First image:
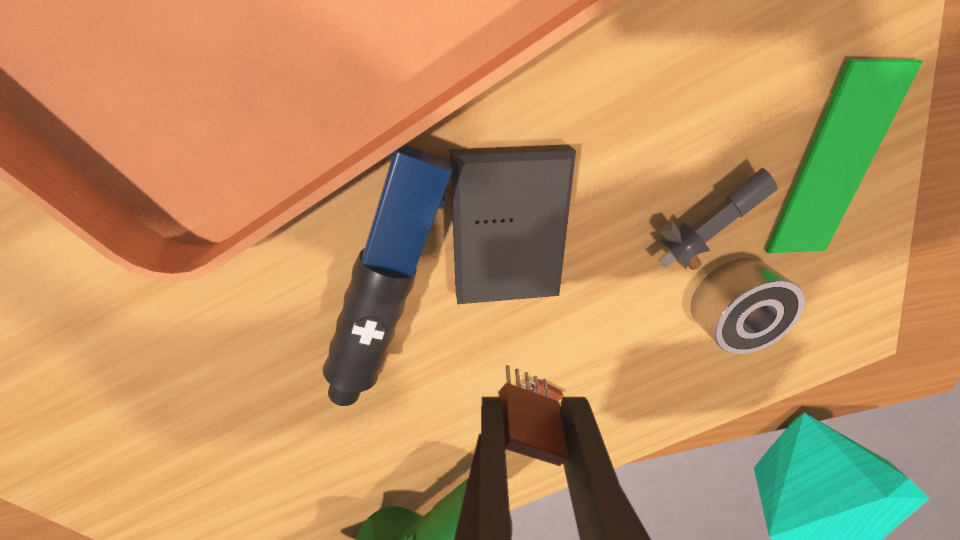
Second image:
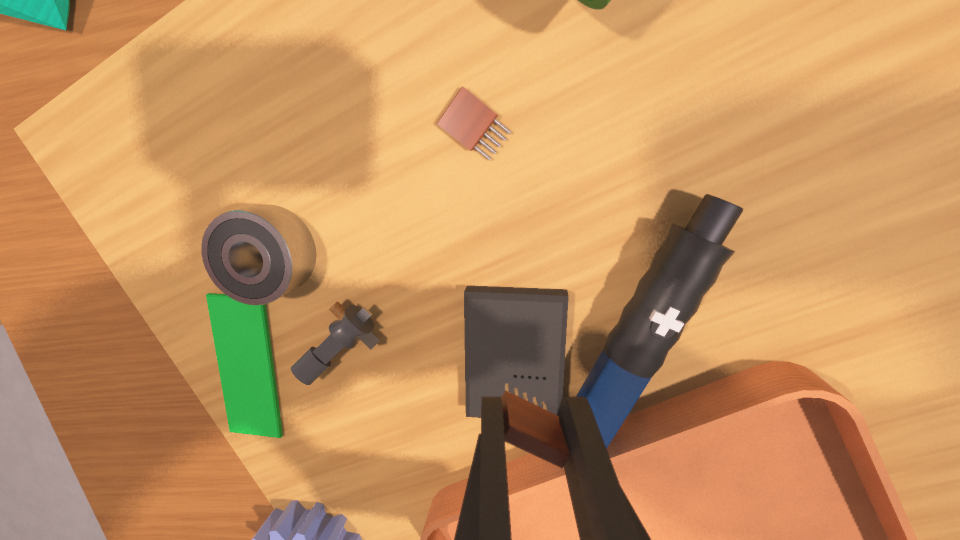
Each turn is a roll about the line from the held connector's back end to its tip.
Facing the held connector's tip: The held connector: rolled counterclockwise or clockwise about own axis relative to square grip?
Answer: counterclockwise
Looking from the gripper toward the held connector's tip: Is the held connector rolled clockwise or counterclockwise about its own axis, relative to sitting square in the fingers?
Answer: clockwise
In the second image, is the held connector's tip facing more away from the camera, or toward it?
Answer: away
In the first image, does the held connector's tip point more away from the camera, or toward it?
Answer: away
